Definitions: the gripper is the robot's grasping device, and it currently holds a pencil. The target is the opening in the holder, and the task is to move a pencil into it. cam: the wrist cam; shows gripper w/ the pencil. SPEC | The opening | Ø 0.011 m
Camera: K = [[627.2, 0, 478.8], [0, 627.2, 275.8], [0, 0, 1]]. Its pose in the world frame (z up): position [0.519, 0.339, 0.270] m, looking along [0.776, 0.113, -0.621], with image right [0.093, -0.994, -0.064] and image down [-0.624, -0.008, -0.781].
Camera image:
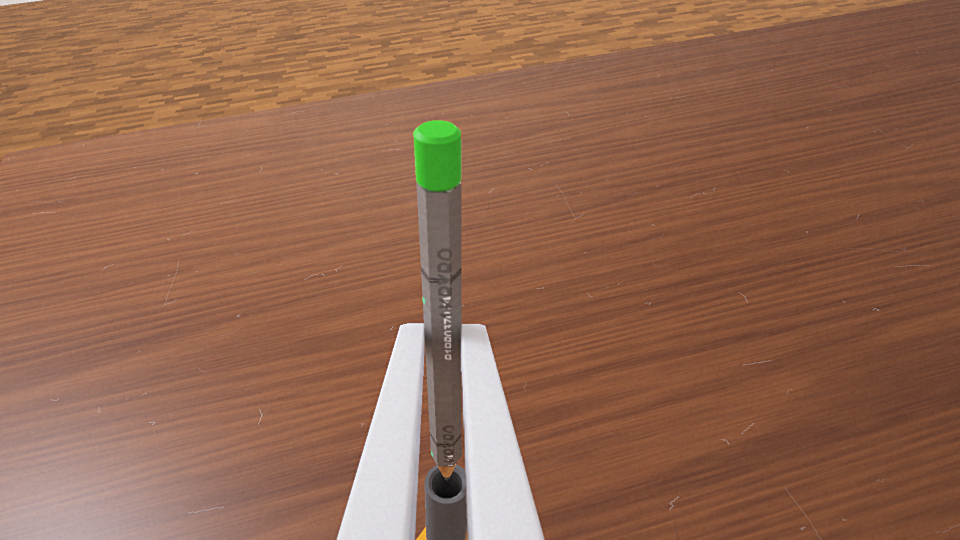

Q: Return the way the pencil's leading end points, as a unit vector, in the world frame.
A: [0.00, 0.08, -1.00]

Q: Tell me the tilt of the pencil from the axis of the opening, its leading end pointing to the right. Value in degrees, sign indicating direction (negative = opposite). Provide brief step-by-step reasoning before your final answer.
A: Leading end at (447, 479)
50 mm back along its center line: (444, 384)
If it were straight, that would be at (448, 391)
The difference has a component of 4.5 px to the left
At about 3.36 px/mm, that's 4.5 / 3.36 = 1.3 mm
Its tail end leans asin(1.3 / 50) = 1° that way, so its leading end points to the right
Answer: 1

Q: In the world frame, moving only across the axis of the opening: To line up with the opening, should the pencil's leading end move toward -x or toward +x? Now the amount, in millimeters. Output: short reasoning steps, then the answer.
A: Move to the right ≈ 0.0 mm, along [0.12, -0.99, -0.11]
Move further from the camera ≈ -0.2 mm, along [0.99, 0.11, 0.07]
x: 0.0 × 0.12 + -0.2 × 0.99 = -0.2 mm
Answer: -x, 0.2 mm

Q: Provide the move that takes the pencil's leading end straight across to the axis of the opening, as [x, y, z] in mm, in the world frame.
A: [-0.1, -0.1, 0.0]

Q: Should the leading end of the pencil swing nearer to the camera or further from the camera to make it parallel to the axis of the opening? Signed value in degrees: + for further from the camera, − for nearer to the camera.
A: 3

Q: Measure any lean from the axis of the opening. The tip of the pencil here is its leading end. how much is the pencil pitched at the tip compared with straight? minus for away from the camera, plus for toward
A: +3°
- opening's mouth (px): (447, 482)
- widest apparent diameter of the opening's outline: 31 px
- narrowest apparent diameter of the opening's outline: 29 px
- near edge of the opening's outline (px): (446, 497)
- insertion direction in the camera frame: [-0.04, 0.74, 0.67]
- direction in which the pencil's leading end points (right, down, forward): [-0.02, 0.78, 0.63]
